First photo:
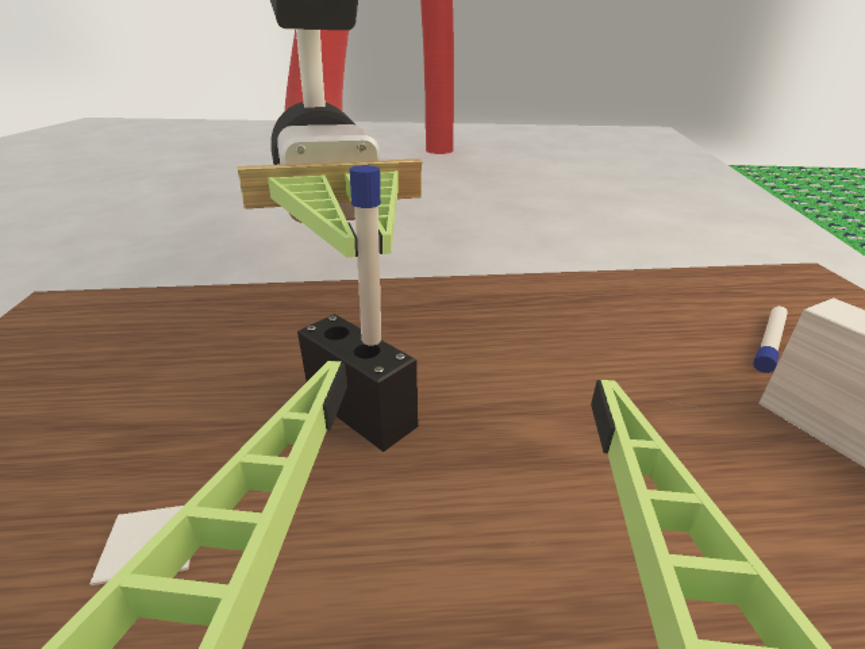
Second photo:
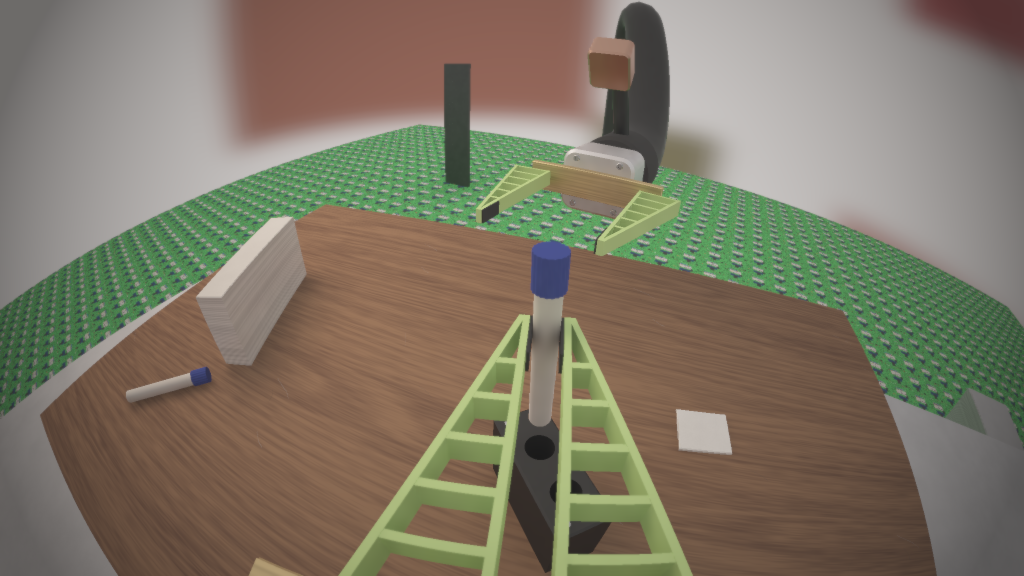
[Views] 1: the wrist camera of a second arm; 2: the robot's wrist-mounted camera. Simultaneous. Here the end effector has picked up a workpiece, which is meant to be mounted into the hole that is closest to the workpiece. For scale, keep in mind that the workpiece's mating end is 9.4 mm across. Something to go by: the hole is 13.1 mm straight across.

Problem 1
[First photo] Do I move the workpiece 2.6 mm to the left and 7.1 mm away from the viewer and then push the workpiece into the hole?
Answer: Not yet. Swing the workpiece's top 2° to the left, pivoting on its leading end. Then make that move, and guide it straight in.
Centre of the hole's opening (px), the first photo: (367, 351)
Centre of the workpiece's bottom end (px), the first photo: (371, 340)
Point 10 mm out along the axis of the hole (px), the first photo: (365, 333)
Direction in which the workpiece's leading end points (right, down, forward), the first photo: [-0.02, 0.85, 0.53]
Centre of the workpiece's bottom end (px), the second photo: (539, 418)
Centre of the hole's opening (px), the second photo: (539, 447)
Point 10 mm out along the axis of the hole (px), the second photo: (542, 434)
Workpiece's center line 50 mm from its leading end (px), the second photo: (546, 326)
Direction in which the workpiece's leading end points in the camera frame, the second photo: [0.00, 0.84, 0.55]
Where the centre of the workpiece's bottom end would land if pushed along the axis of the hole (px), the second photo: (537, 433)
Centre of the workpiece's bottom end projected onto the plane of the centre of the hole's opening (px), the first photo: (373, 358)

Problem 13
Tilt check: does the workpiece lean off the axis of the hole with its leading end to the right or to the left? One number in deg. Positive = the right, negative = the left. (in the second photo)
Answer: 2
